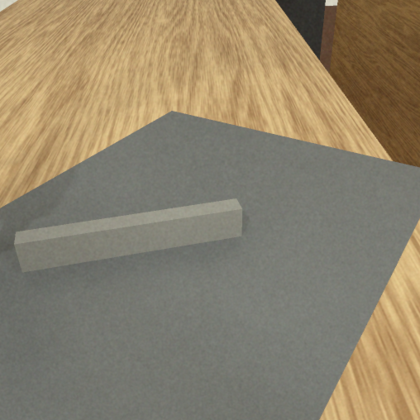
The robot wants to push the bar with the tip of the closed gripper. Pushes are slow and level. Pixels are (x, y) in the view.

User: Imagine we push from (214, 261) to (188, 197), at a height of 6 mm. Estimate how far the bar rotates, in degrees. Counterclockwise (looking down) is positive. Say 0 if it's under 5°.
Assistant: 37
